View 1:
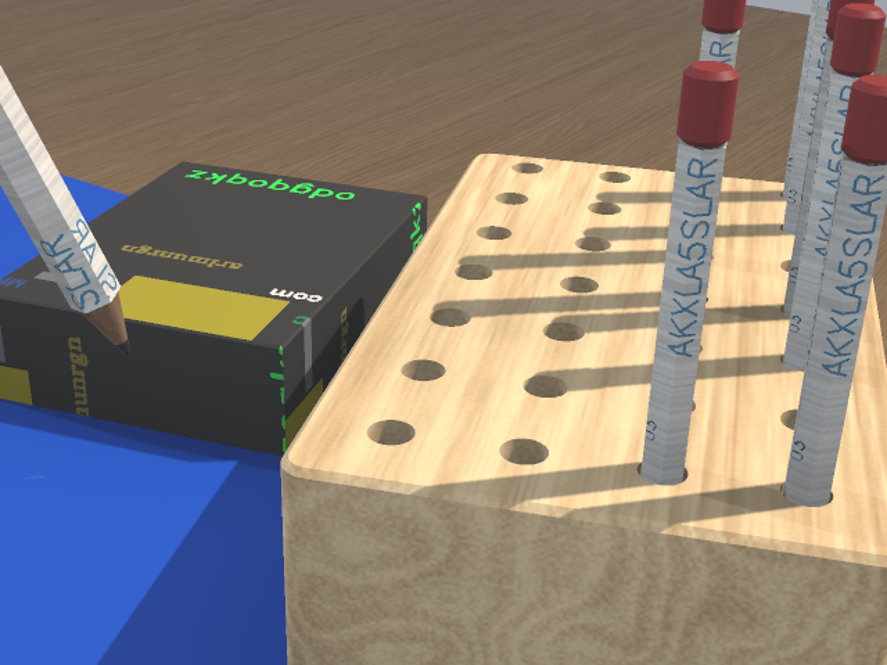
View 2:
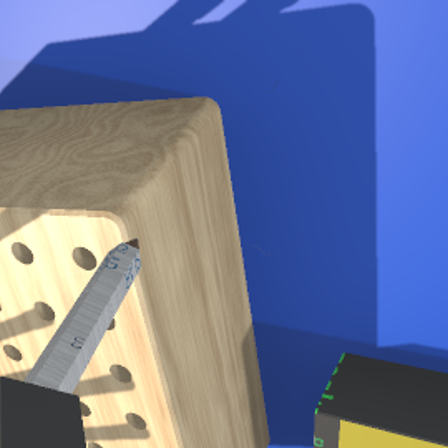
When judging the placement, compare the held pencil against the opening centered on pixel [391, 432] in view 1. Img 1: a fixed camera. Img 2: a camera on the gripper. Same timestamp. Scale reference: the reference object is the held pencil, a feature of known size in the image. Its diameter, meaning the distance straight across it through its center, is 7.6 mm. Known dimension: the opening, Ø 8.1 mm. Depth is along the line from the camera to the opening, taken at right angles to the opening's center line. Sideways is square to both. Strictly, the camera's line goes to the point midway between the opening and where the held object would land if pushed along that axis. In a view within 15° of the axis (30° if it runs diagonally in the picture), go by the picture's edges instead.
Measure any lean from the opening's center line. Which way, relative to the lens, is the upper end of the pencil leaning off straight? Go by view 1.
Toward the lens

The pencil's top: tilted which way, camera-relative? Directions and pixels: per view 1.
Toward the camera.

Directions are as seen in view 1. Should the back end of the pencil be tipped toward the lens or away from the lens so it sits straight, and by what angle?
Away from the lens, 6°

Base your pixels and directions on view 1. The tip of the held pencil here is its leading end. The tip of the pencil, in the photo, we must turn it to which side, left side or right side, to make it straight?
left

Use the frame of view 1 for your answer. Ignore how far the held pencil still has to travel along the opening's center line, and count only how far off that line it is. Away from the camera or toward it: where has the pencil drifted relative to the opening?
Toward it

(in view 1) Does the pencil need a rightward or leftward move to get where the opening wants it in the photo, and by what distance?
Rightward, 40 mm

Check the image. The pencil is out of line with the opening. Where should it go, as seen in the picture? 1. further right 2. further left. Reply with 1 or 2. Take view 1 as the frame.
1
